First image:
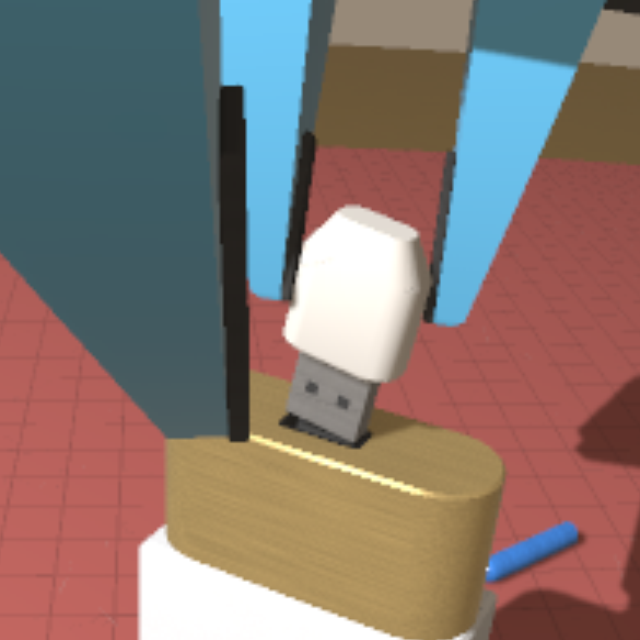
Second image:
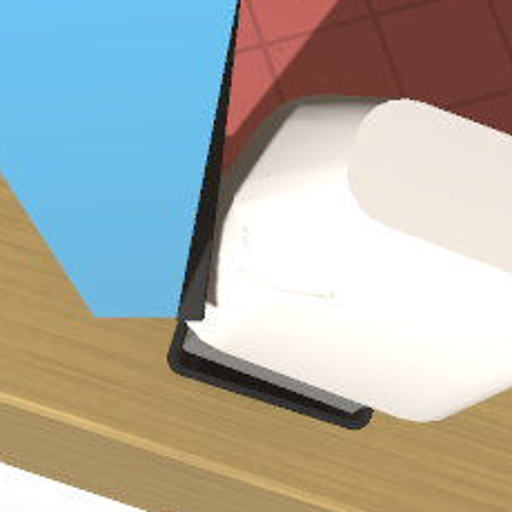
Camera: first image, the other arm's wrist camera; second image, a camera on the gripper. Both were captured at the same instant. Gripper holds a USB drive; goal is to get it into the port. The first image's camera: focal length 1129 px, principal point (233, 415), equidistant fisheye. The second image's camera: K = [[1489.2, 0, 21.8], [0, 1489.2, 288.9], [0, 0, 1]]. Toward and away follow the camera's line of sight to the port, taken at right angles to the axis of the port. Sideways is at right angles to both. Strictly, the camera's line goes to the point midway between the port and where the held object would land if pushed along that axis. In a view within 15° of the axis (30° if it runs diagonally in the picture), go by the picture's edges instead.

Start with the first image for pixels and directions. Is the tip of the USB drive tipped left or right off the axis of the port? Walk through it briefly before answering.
Tip at (325, 421)
30 mm back along its center line: (373, 241)
If it were straight, that would be at (342, 232)
The difference has a component of 31.9 px right
At about 7.2 px/mm, that's 31.9 / 7.2 = 4.4 mm
Its rear end leans asin(4.4 / 30) = 8° that way, so its tip points left
So: Left
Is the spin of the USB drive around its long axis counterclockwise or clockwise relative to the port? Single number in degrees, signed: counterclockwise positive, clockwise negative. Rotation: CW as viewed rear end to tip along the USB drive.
-1
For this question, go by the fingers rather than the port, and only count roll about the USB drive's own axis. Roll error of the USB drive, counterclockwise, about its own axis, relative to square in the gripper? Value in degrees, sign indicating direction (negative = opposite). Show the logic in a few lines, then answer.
Across its tip, its midline runs from (291, 405) to (360, 438)
Square in the fingers, that would run from (287, 411) to (364, 431)
So it's rolled about 20° clockwise
So: -20
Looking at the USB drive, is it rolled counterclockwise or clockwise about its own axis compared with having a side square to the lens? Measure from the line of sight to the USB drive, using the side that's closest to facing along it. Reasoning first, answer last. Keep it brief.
Across its tip, its midline runs from (291, 405) to (360, 438)
Square to the camera, that would run from (287, 411) to (364, 432)
So it's rolled about 20° clockwise
So: Clockwise
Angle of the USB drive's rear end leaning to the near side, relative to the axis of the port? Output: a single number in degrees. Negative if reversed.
3
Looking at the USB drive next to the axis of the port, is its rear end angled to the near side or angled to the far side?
Near side
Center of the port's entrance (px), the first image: (325, 428)
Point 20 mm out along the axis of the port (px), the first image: (336, 306)
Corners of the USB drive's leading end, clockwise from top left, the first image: (284, 410), (298, 399), (366, 432), (353, 444)
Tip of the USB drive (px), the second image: (277, 350)
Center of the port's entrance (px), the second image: (277, 357)
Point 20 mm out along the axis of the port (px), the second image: (319, 264)
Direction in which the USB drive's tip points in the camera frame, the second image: [-0.10, 0.26, 0.96]
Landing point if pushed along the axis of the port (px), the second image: (275, 355)
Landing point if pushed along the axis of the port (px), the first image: (325, 427)
